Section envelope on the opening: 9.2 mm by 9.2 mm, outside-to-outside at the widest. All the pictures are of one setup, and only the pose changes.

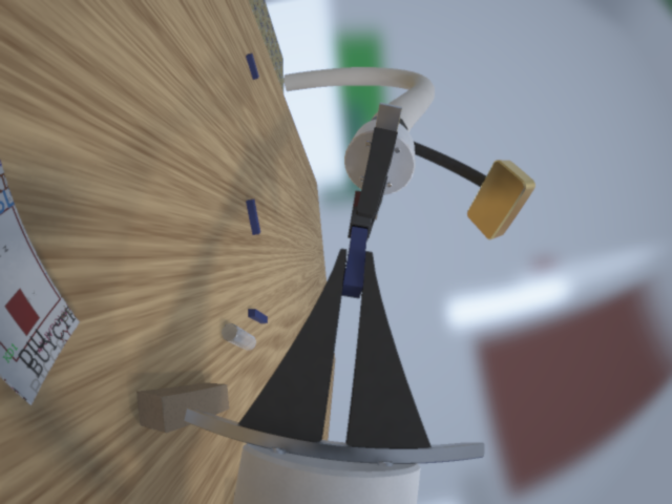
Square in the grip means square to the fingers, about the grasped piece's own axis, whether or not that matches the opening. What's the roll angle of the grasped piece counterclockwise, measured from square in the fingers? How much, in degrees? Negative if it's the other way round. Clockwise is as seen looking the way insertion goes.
-5
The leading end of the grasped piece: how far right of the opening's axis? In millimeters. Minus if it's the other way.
0.0
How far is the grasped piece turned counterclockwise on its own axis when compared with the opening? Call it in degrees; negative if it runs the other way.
0
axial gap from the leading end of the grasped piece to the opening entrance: 1.3 mm

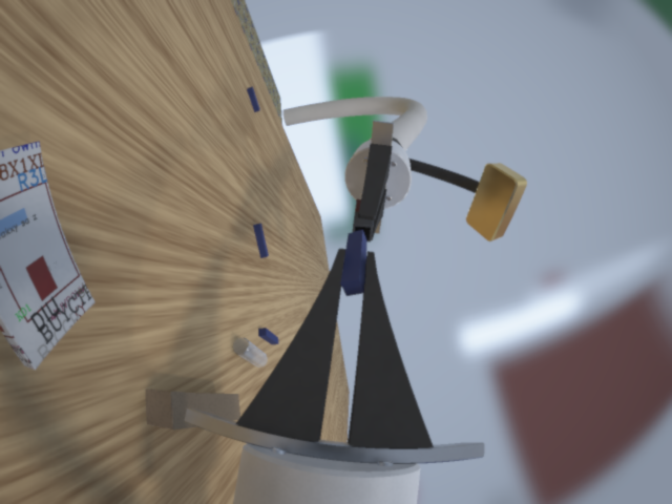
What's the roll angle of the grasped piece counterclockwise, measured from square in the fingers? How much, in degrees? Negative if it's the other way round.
22
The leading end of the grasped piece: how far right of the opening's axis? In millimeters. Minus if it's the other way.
-2.3
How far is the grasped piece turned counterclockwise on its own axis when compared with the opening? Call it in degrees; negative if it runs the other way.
22
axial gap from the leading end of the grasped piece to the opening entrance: 9.2 mm

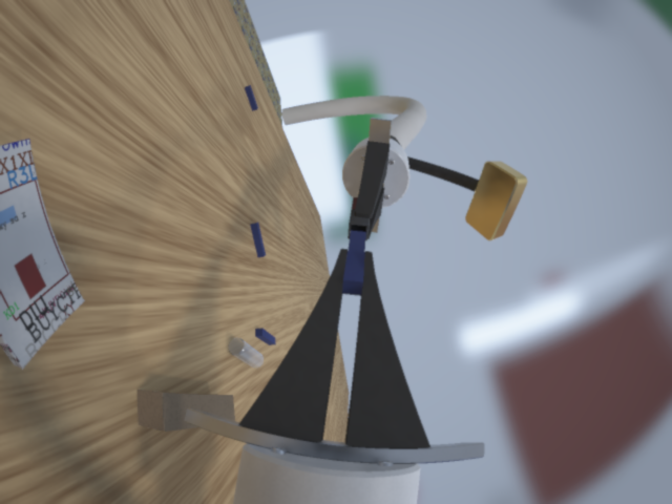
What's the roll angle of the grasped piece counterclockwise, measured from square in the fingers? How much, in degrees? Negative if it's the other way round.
0
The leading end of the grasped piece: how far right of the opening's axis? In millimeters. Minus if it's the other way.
0.0
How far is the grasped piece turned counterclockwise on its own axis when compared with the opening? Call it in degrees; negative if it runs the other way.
0
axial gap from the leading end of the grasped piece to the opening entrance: 6.4 mm
